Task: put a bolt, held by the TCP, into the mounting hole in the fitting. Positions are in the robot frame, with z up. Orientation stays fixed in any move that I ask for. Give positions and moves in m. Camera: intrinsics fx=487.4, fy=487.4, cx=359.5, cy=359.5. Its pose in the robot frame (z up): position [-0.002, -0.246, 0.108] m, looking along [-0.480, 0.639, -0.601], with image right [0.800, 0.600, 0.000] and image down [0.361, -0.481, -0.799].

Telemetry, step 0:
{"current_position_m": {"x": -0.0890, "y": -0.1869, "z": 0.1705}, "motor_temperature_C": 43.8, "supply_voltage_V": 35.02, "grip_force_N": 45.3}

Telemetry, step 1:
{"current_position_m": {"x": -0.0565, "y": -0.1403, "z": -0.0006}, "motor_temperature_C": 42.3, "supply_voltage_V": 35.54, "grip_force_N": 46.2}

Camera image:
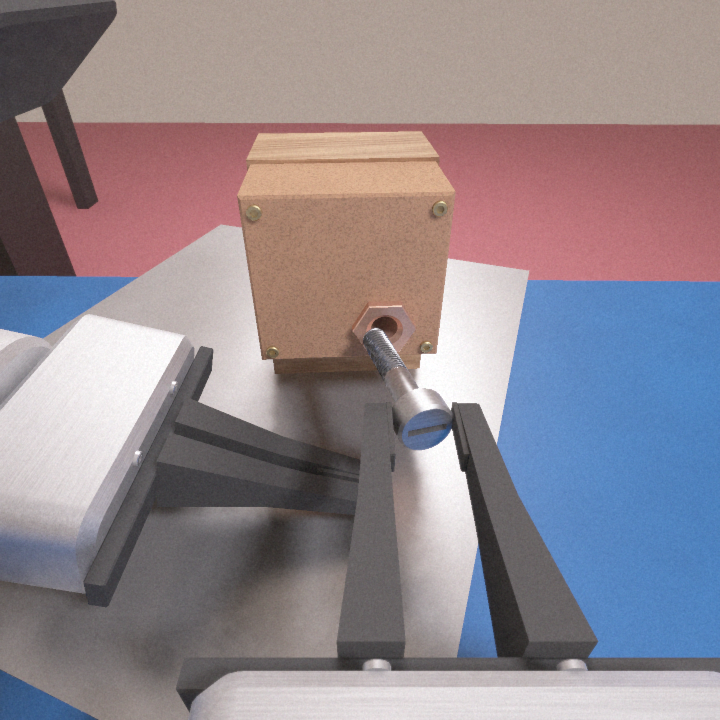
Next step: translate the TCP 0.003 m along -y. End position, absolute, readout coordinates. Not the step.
{"x": -0.0565, "y": -0.1433, "z": -0.0006}
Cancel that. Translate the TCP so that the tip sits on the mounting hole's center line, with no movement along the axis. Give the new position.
{"x": -0.0527, "y": -0.1371, "z": -0.0006}
